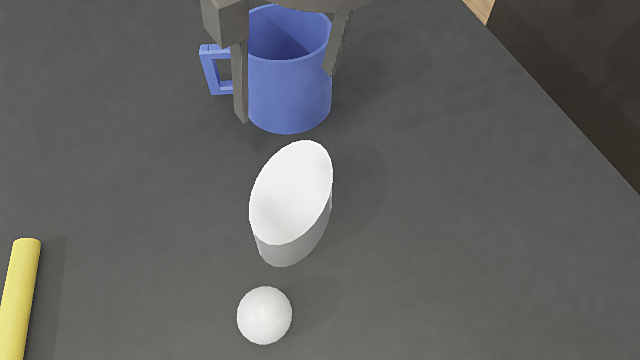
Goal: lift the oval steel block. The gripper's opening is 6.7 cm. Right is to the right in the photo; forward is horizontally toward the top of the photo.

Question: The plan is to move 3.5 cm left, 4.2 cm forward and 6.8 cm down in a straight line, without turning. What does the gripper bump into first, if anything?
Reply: The mug
